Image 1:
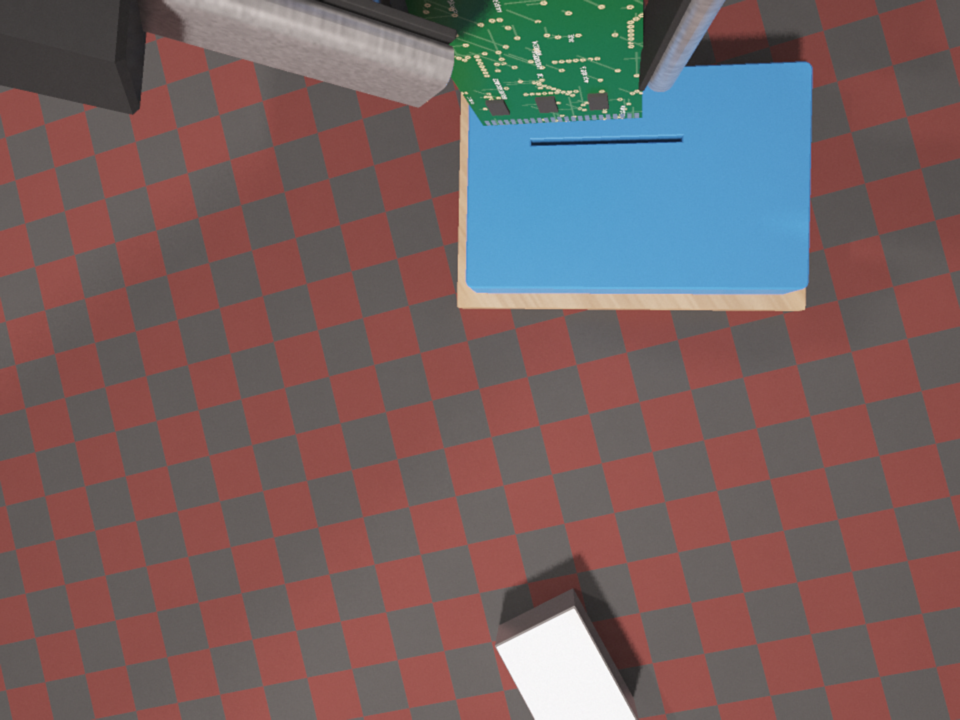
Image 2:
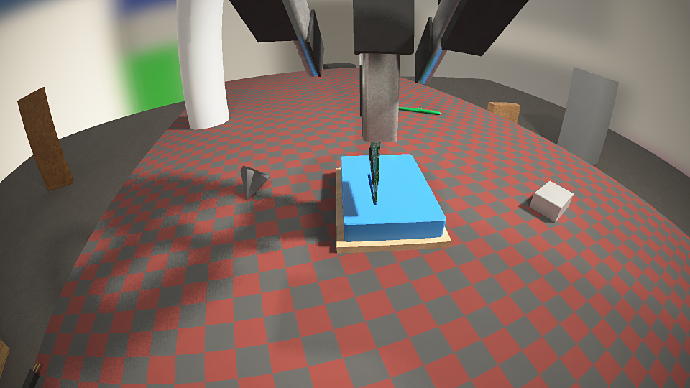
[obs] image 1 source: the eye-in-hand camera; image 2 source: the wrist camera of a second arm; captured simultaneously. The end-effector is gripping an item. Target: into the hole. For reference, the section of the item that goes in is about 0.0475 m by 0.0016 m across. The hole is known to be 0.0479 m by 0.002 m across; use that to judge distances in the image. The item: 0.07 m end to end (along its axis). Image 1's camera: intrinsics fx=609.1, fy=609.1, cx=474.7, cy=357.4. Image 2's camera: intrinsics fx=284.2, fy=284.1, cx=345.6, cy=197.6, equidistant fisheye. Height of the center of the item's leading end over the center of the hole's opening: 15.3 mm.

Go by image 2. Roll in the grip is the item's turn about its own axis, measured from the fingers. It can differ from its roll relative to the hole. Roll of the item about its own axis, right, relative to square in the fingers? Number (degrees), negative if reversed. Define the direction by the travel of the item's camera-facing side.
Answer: 1
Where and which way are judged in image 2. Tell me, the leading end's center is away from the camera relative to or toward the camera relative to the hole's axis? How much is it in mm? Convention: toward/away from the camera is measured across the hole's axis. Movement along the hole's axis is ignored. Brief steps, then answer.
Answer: Image 2: leading end at (372, 180), hole at (371, 188)
Image 1: leading end at (560, 119), hole at (605, 140)
Let g be the gap along the axis, d the offset away from image 2's camera, and s the offset to the right in image 2
s ≈ 0.7 mm
In image 2 it looks 5.6 mm out along the axis: 0.86 g + 0.51 d = 5.6
In image 1 it looks -14.6 mm across the axis (right is positive): 1.0 d + 0.1 s = -14.6
Solving: g = 15.2 mm, d = -14.7 mm
Answer: toward, 14.7 mm
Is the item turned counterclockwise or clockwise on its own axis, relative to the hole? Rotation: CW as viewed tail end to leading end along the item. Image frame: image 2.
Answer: clockwise
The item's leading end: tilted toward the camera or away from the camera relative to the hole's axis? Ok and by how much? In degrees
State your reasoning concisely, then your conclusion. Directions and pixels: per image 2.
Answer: If it were straight, the item would be seen about 61° from end-on
It's seen about 53° from end-on
Its tail end leans 61 - 53 = 8° toward the camera, so its leading end points away from the camera
Answer: away, 8°
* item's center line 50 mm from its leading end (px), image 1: (531, 31)
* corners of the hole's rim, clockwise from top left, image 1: (531, 139), (682, 135), (682, 141), (531, 145)
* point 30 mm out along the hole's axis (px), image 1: (615, 101)
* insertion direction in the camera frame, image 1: [0.12, 0.00, 0.99]
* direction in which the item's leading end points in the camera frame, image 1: [0.26, 0.01, 0.97]
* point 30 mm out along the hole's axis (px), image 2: (372, 152)
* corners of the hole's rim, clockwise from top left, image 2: (367, 173), (369, 173), (376, 205), (373, 205)
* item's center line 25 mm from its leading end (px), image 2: (374, 150)
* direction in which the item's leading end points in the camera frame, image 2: [0.02, 0.76, 0.65]
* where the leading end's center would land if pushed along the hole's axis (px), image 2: (372, 198)
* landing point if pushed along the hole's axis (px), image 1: (559, 137)
